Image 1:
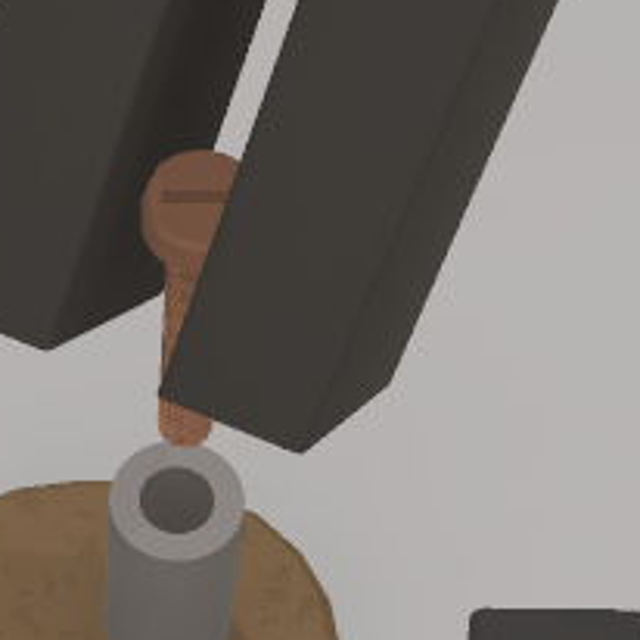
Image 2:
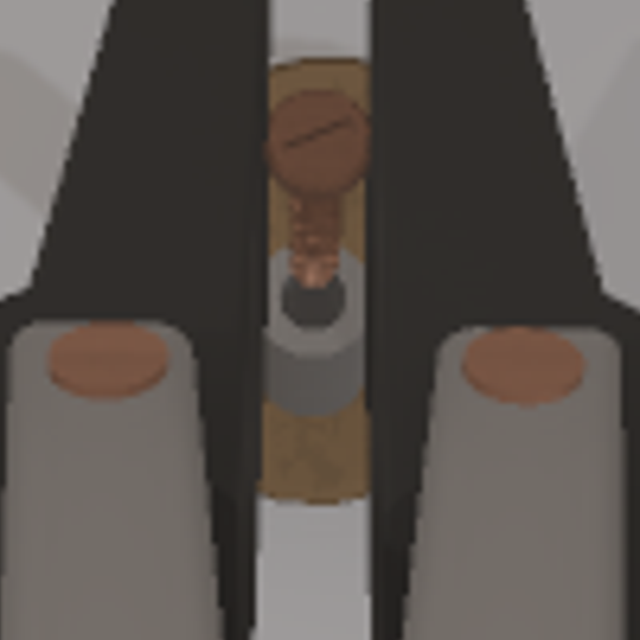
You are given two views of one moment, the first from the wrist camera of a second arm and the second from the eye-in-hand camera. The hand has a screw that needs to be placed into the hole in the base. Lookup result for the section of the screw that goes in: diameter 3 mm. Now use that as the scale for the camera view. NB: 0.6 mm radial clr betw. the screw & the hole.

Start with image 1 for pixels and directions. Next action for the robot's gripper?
It's lined up and straight, so slide it straight in.
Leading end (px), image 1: (185, 424)
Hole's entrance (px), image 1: (176, 500)
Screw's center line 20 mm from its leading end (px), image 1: (201, 214)
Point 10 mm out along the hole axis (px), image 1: (184, 408)
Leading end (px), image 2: (314, 263)
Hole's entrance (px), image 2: (313, 298)
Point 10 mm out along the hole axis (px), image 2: (314, 247)
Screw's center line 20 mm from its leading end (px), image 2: (318, 146)
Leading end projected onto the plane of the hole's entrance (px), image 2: (313, 302)
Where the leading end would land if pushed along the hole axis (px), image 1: (178, 495)

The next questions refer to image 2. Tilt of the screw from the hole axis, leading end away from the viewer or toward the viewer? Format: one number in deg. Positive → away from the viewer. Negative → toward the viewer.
0
